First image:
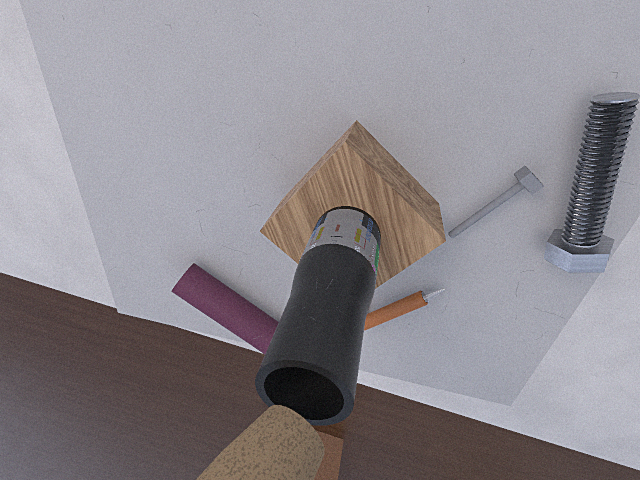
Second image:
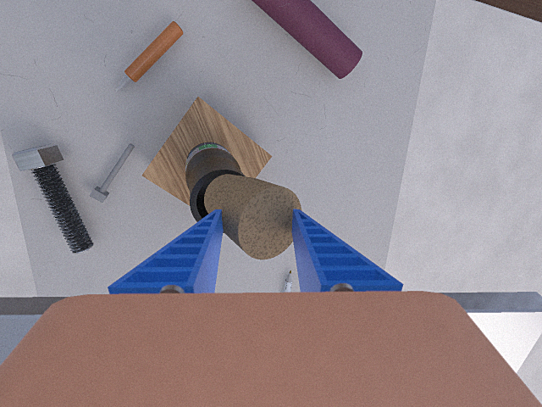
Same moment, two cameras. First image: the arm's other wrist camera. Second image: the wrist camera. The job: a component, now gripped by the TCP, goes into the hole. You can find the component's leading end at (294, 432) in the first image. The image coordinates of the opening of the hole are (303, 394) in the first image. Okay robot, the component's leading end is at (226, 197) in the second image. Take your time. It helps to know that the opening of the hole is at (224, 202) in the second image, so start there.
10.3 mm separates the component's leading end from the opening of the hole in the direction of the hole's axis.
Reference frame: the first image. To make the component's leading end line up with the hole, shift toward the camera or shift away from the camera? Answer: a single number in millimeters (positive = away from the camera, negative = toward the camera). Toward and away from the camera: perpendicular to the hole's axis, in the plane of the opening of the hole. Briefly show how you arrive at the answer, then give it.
The first image: leading end at (294, 432), hole at (303, 394)
The second image: leading end at (226, 197), hole at (224, 202)
Let g be the gap along the axis, d the offset away from the first image's camera, and s the offset to the right in the first image
s ≈ 0.6 mm
In the first image it looks 11.7 mm out along the axis: 0.84 g + 0.54 d = 11.7
In the second image it looks -1.9 mm out along the axis: 0.31 g - 0.86 d - 0.41 s = -1.9
Solving: g = 10.3 mm, d = 5.6 mm
Final answer: -5.6
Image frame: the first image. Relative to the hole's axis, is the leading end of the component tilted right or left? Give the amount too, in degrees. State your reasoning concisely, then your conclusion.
Leading end at (294, 432)
10 mm back along its center line: (275, 459)
If it were straight, that would be at (286, 464)
The difference has a component of 11.1 px left
At about 3.28 px/mm, that's 11.1 / 3.28 = 3.4 mm
Its rear end leans asin(3.4 / 10) = 20° that way, so its leading end points right
Final answer: right, 20°
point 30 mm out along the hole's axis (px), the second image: (231, 222)
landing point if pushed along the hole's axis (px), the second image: (223, 192)
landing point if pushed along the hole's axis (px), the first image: (302, 404)
